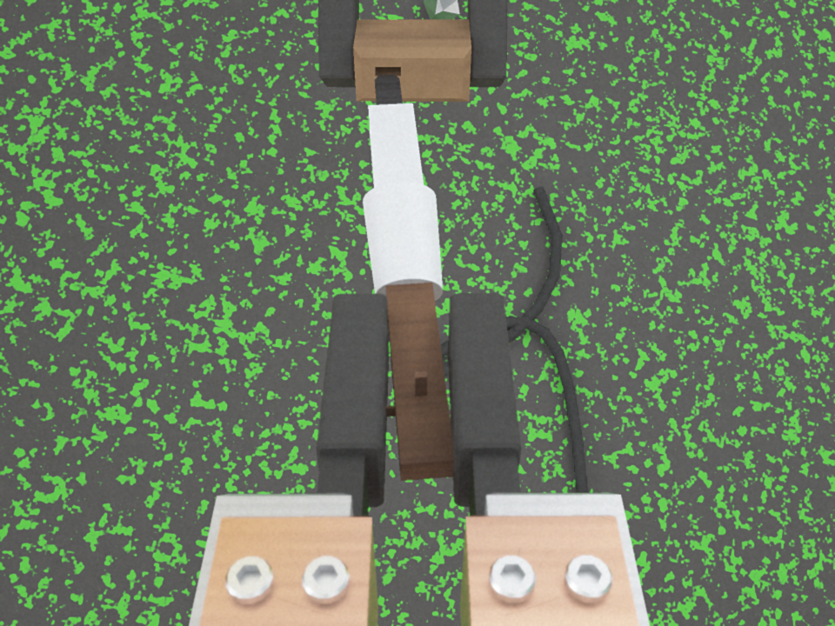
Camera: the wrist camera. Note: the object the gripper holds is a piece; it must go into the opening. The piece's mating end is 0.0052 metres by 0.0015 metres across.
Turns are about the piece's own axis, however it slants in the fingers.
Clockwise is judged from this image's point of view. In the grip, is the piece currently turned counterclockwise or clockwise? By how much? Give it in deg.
0°
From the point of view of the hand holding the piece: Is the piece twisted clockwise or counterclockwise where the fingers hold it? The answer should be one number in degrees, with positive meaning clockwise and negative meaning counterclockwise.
0
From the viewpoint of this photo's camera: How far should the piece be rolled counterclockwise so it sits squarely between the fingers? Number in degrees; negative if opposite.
0
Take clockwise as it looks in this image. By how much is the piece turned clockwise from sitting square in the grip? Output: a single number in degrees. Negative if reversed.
0
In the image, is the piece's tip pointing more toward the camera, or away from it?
away
